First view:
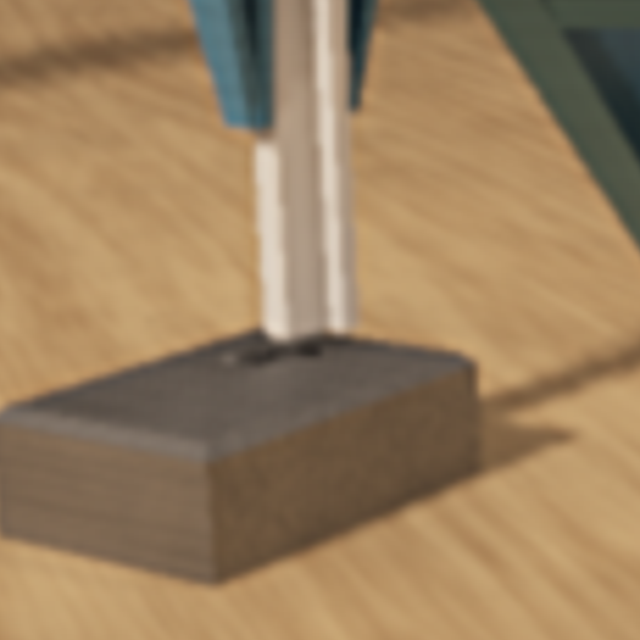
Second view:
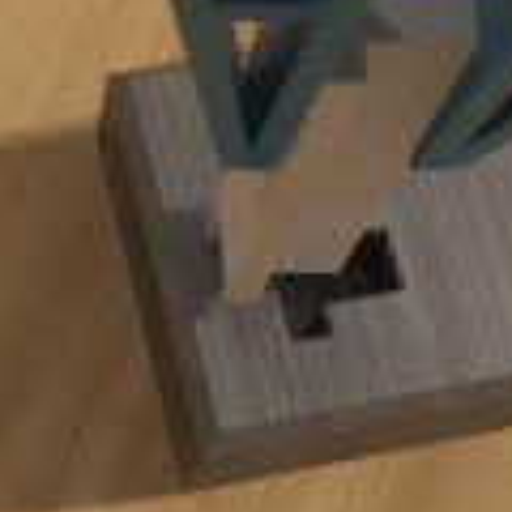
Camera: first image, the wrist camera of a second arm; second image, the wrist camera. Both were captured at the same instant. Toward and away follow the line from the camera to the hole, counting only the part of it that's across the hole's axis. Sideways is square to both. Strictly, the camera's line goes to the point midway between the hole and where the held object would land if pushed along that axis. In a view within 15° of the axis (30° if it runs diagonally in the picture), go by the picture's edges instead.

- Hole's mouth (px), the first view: (271, 354)
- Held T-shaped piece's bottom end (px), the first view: (306, 329)
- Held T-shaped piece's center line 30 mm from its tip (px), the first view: (293, 81)
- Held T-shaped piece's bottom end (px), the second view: (279, 247)
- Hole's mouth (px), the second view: (334, 269)
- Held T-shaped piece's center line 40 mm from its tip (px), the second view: (383, 37)
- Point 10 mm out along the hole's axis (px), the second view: (358, 229)
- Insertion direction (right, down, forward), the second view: [0.00, 0.39, 0.92]
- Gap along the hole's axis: 2 mm
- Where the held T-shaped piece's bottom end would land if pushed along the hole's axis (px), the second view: (274, 257)
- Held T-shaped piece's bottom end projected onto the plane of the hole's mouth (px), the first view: (307, 348)
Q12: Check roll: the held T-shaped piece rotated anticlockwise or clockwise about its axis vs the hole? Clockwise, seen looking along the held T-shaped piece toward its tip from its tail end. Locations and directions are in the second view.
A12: Clockwise
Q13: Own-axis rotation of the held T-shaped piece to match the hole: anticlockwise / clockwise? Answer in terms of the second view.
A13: Anticlockwise
